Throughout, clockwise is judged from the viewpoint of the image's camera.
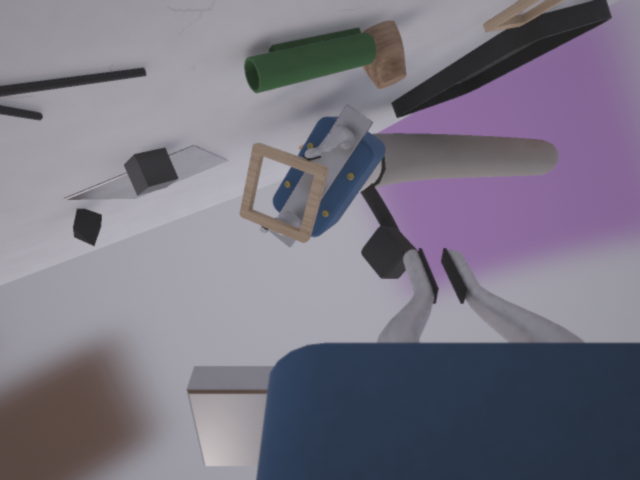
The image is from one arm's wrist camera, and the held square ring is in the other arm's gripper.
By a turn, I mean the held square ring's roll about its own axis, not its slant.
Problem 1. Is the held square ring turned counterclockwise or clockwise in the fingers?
counterclockwise
